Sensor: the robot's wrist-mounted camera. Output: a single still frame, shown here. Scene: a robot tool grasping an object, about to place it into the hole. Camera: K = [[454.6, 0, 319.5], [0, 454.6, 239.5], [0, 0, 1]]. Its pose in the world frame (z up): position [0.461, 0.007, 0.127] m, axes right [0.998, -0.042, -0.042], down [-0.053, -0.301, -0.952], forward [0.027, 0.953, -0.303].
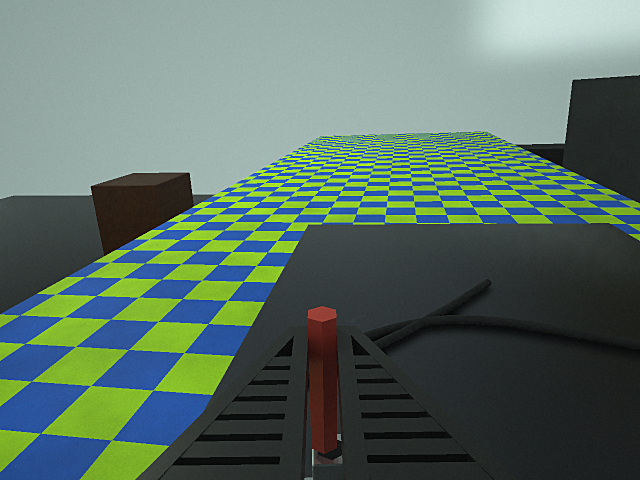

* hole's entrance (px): (331, 448)
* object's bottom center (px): (324, 442)
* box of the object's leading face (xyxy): [311, 432, 337, 453]
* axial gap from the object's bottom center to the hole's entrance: 1.5 mm
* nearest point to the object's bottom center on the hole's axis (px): (331, 444)
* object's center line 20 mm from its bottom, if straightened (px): (321, 380)
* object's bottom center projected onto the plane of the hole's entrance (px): (324, 446)
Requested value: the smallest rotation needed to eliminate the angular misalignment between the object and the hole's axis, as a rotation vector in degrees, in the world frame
[-2, -1, 0]
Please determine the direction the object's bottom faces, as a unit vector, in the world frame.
[-0.02, 0.03, -1.00]
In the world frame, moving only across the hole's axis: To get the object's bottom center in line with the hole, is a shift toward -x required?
no
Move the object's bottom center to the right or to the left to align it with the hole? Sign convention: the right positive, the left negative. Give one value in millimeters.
+1.9
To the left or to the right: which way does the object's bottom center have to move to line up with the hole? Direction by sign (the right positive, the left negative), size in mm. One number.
+1.9
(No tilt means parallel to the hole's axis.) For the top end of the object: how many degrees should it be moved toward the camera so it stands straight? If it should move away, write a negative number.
-2°
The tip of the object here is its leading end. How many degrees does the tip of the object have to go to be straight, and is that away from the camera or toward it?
2°, toward the camera
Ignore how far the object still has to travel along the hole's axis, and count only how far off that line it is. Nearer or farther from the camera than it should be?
farther
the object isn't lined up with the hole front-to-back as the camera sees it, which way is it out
back, away from the camera
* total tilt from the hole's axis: 2°
